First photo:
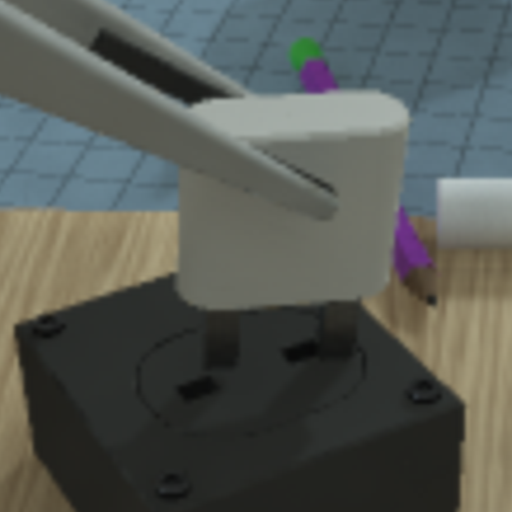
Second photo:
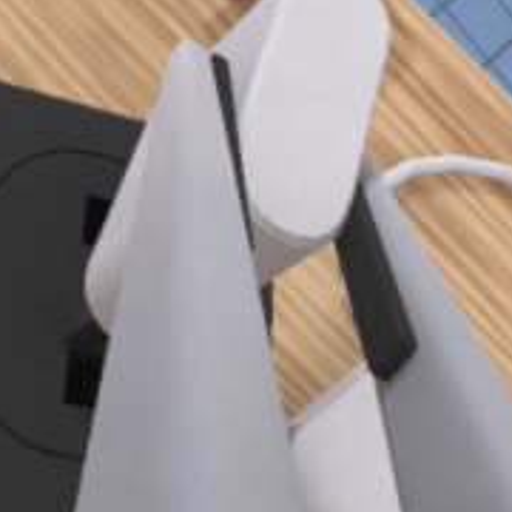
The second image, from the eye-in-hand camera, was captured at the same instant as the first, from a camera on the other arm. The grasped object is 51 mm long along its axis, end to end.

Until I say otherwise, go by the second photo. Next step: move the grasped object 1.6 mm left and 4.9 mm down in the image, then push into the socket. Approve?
No. Tilt the grasped object's rear end 3° left and 4° down in the image, pivoting on its leading end. Twist it 17° counterclockwise, as seen from its rear end. Then make that move, and slide it straight in.
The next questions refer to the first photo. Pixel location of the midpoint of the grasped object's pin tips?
(277, 359)
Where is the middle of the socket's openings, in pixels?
(250, 370)
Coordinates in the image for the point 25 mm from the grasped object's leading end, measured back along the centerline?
(285, 245)
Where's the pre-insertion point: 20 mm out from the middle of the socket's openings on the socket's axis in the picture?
(246, 279)
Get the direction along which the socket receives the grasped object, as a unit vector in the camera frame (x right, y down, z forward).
[0.06, 0.74, 0.68]
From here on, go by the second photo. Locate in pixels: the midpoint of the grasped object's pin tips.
(108, 261)
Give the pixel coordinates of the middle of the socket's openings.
(92, 297)
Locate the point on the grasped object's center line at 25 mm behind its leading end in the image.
(199, 187)
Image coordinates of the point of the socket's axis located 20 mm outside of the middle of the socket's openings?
(154, 252)
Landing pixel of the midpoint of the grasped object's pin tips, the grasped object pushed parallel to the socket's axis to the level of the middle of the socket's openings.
(105, 264)
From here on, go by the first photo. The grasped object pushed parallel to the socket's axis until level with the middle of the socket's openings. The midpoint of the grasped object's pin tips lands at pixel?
(277, 365)
